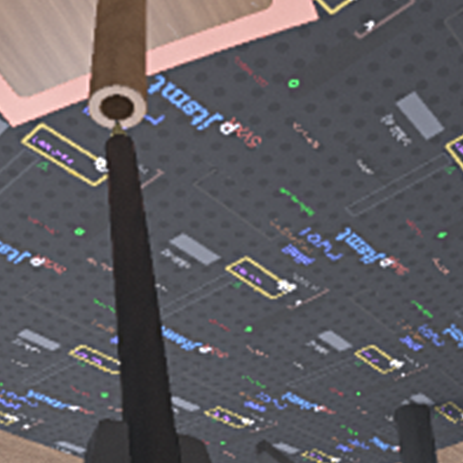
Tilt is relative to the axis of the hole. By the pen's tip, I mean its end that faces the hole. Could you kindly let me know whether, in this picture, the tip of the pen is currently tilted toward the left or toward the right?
The tip is tilted toward the left.

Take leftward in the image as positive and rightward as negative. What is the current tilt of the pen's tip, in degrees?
4°

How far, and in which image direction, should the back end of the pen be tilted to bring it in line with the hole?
4° to the left

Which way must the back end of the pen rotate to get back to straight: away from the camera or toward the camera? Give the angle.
Away from the camera, 20°

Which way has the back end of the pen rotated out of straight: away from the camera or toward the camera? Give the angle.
Toward the camera, 20°
